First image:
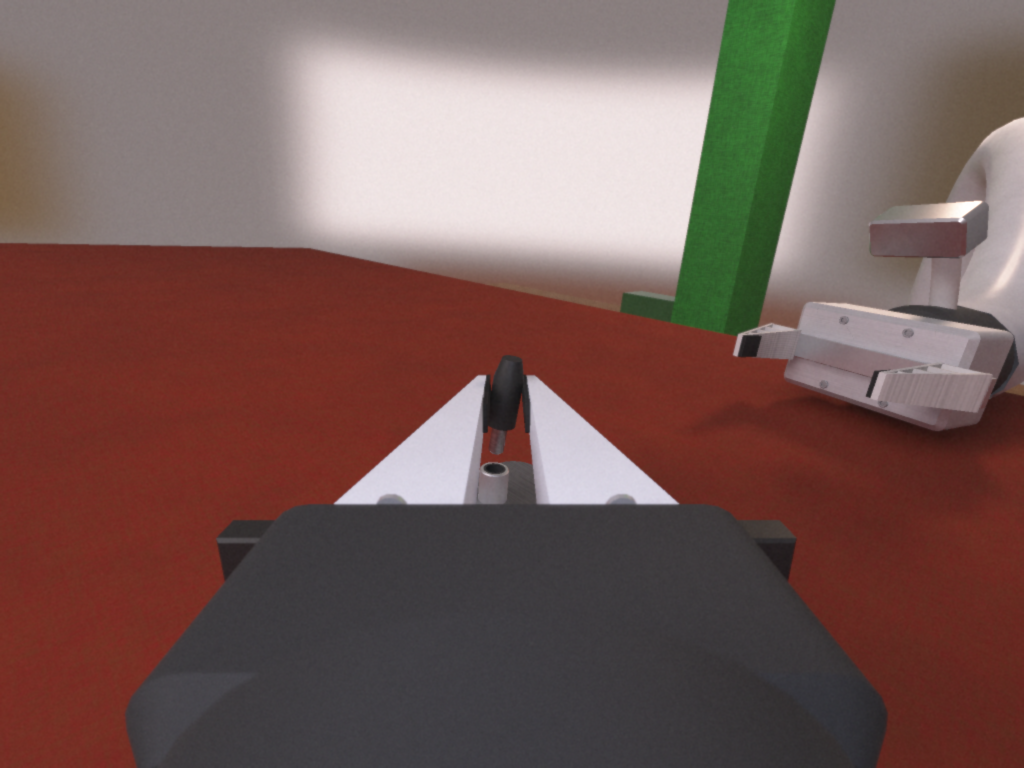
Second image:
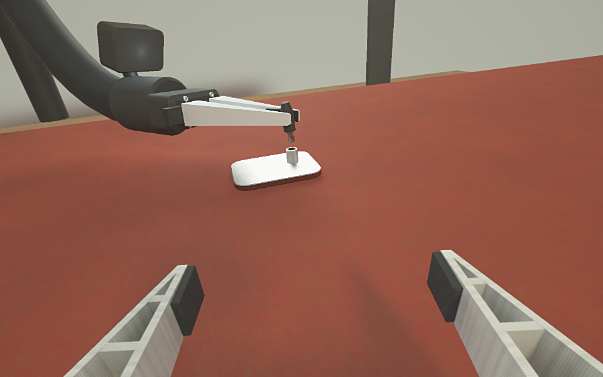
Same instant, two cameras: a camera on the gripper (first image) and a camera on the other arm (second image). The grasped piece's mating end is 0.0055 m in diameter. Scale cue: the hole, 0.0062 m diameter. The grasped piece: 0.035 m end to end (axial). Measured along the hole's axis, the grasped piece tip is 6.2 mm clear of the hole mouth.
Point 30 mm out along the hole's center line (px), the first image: [500, 389]
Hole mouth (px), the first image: [494, 468]

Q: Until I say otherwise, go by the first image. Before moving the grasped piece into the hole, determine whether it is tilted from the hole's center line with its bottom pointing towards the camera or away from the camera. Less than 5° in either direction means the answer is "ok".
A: ok
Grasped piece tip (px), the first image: [495, 451]
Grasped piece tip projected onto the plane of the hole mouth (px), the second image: [292, 149]
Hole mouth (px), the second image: [291, 149]
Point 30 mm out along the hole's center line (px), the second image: [288, 115]
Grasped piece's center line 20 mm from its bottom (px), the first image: [504, 400]
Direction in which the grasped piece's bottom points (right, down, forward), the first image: [-0.17, 0.92, 0.35]

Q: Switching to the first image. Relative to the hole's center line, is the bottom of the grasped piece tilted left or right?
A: Left

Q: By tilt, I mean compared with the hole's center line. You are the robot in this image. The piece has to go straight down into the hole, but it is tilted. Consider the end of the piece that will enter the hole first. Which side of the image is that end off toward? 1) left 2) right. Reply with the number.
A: 1
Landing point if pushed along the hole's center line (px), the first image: [494, 467]
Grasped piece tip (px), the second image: [291, 142]

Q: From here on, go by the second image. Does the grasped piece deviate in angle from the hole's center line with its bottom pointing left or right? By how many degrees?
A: Right, 5°

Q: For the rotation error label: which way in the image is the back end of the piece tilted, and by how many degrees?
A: Left, 5°

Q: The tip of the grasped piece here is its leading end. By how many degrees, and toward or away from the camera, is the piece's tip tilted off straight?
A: 4 degrees, away from the camera.

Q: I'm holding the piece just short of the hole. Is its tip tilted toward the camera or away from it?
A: Away from the camera.
